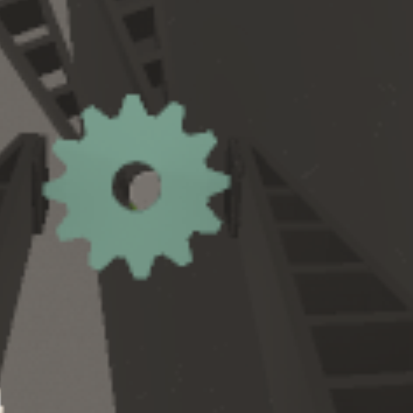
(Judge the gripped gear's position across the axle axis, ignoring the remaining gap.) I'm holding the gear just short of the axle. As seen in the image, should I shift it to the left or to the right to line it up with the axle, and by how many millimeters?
To the right, 3.1 mm
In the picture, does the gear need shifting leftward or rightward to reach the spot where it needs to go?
It needs shifting rightward.
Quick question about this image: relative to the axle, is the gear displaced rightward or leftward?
It's displaced leftward.
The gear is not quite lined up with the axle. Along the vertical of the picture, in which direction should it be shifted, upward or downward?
Downward
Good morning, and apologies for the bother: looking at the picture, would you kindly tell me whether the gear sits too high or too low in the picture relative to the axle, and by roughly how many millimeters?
Too high, by 1.3 mm
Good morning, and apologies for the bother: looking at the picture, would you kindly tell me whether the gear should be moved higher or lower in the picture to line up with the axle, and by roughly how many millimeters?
Lower, by 1.3 mm
